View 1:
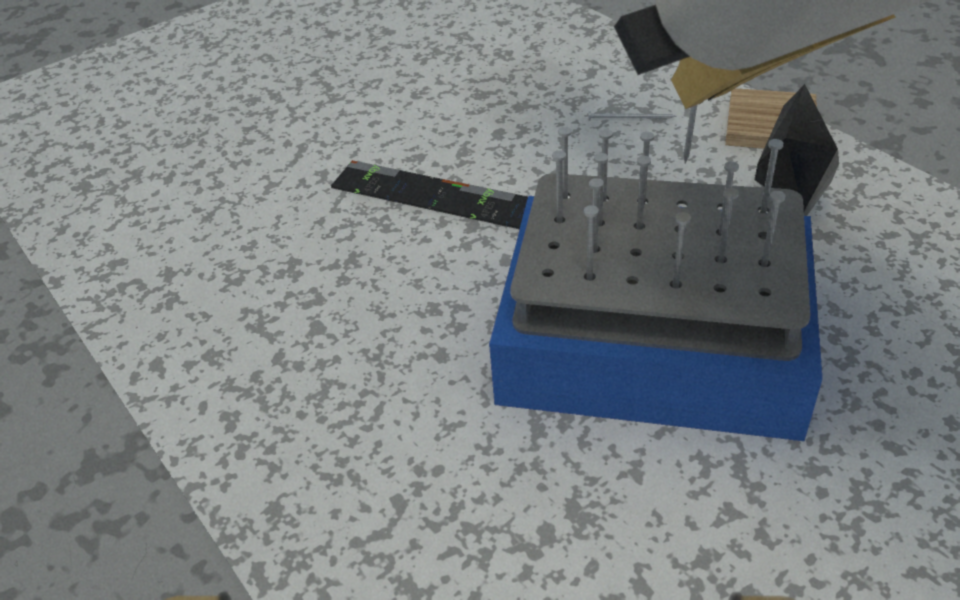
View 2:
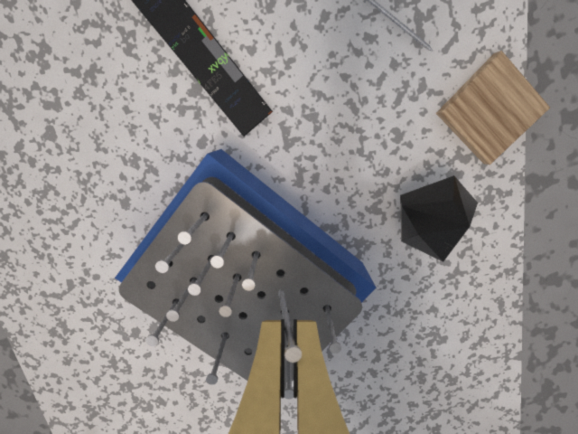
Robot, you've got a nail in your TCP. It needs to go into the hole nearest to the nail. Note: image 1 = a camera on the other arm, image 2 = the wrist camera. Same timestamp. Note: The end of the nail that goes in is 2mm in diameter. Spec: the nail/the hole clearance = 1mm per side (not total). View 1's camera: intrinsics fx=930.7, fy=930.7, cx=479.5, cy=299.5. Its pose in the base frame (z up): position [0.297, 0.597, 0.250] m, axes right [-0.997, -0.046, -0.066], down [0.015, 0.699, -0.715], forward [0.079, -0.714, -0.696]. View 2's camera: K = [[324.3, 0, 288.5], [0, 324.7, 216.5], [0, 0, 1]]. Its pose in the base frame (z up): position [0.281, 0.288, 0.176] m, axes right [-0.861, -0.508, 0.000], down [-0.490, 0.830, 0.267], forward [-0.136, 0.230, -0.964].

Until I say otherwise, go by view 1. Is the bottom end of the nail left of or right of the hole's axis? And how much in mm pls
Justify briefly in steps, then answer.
Tip at (685, 163), hole at (682, 203)
Gap along the axis ≈ 16.2 mm
Pushed straight in, it lands at (681, 201)
Its miss has a component of 1.5 px left
Scale that way ≈ 2.98 px/mm
Offset = 1.5 / 2.98 = 0.5 mm
Answer: Left, 0.5 mm

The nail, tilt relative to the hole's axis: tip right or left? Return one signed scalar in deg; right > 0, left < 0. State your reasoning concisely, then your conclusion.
Tip at (685, 163)
20 mm back along its center line: (693, 108)
If it were straight, that would be at (690, 111)
The difference has a component of 2.7 px right
At about 3.22 px/mm, that's 2.7 / 3.22 = 0.8 mm
Its back end leans asin(0.8 / 20) = 2° that way, so its tip points left
Answer: -2

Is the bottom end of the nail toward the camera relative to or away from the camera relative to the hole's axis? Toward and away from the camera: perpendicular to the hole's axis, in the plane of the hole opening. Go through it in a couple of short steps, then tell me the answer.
View 1: tip at (685, 163), hole at (682, 203)
View 2: tip at (280, 289), hole at (280, 273)
Let g be the gap along the axis, d the offset away from view 1's camera, and s the offset to the right in view 1
s ≈ -0.5 mm
In view 1 it looks 13.3 mm out along the axis: 0.79 g + 0.62 d = 13.3
In view 2 it looks 5.9 mm out along the axis: 0.43 g - 0.72 d + 0.54 s = 5.9
Solving: g = 16.0 mm, d = 1.0 mm
Answer: Away

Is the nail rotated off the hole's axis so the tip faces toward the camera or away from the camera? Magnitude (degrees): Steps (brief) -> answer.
If it were straight, the nail would be seen about 54° from end-on
It's seen about 61° from end-on
Its back end leans 61 - 54 = 7° away from the camera, so its tip points toward the camera
Answer: Toward, 7°
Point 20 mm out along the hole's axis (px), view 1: (687, 155)
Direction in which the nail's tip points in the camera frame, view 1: [0.00, 0.79, 0.62]
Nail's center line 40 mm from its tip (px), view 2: (293, 352)
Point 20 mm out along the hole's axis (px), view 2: (279, 296)
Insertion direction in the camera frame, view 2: [0.00, -0.27, 0.96]
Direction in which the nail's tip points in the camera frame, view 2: [-0.11, -0.20, 0.97]
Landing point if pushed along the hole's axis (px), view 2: (281, 271)
